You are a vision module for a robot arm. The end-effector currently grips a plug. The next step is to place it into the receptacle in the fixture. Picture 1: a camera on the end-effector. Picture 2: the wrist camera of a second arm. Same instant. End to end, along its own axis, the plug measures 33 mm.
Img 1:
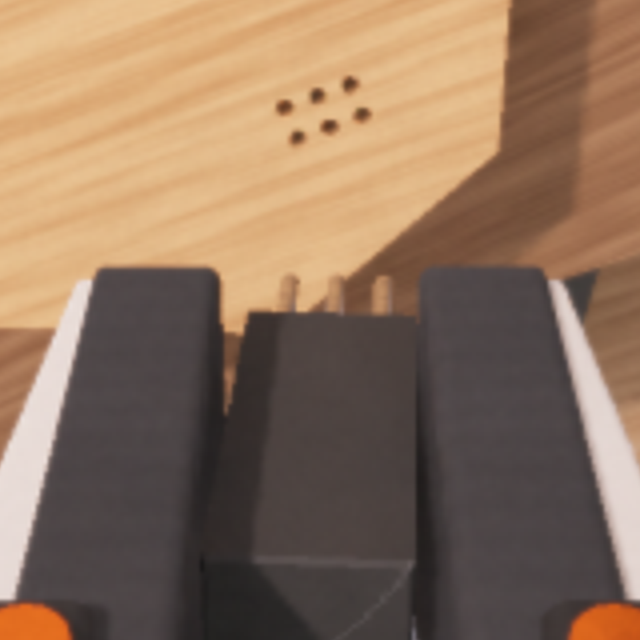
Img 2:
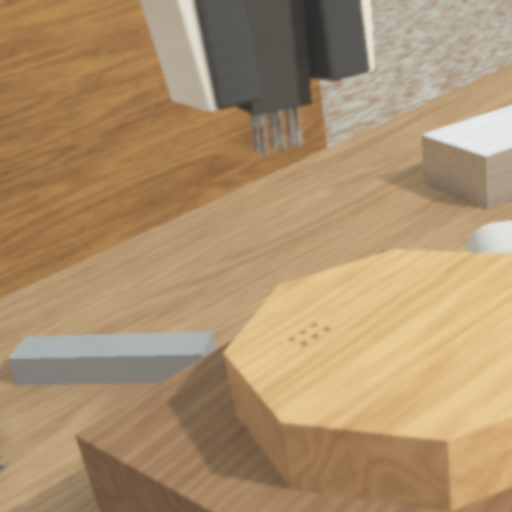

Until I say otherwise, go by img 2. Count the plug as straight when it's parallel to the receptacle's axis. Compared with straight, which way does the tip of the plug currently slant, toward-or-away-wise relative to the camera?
Toward the camera
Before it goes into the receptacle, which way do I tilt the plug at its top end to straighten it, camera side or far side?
Camera side
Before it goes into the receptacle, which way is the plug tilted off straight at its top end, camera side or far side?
Far side
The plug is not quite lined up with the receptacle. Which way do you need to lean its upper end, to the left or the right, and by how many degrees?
To the left, 2.3°
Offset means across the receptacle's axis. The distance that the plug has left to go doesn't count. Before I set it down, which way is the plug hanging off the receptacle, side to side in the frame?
Left
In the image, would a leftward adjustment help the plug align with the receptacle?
No
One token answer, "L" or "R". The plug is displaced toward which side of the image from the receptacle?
L
